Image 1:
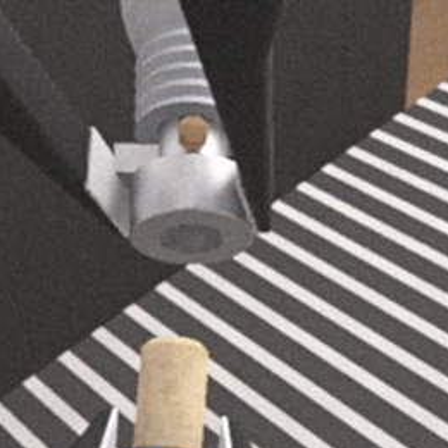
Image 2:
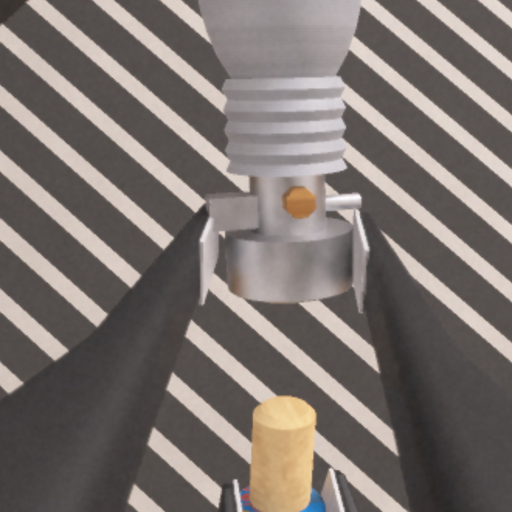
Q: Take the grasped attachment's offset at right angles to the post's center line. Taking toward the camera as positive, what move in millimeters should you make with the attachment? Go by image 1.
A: 5.7 mm
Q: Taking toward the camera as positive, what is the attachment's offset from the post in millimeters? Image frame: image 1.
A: -5.7 mm
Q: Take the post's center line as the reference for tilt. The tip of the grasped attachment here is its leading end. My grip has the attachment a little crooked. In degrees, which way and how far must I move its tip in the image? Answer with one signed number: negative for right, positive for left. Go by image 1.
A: 4.4°
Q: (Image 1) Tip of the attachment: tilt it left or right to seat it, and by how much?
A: Left by 4.4°
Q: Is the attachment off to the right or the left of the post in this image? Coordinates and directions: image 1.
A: The right
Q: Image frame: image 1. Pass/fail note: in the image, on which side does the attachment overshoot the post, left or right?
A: Right
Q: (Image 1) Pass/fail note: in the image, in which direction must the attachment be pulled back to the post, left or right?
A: Left
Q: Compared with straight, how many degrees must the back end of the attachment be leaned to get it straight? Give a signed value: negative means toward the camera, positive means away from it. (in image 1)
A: -3.5°
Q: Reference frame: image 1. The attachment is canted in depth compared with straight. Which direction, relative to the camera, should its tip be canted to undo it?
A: Away from the camera
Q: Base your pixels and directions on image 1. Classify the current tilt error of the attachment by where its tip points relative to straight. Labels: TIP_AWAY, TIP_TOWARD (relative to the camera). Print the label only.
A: TIP_TOWARD
